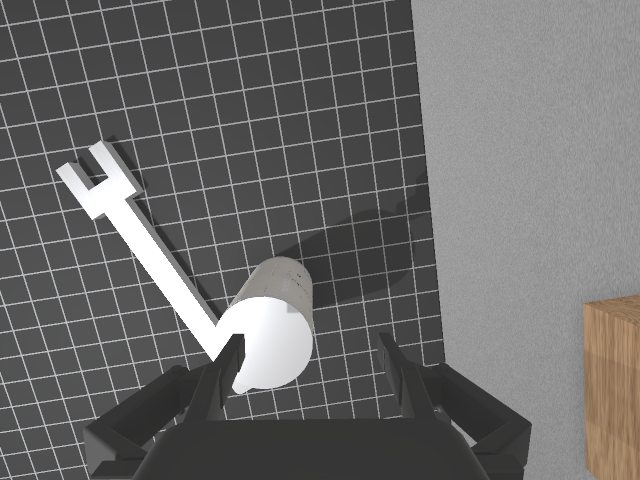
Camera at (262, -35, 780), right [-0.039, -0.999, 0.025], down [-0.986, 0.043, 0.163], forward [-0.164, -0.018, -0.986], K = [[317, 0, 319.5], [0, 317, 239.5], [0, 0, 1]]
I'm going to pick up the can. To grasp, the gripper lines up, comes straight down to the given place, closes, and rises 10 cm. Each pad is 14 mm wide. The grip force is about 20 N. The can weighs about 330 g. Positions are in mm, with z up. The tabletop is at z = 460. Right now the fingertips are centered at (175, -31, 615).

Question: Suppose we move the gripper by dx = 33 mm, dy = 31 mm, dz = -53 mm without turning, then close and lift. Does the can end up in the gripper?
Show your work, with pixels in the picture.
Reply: Open fingertips: (212, 266) and (317, 266)
Their height above the table: 102 mm
Way in: clear.
Between the pads: nothing. They close 8 mm to the side of it.
Answer: No.
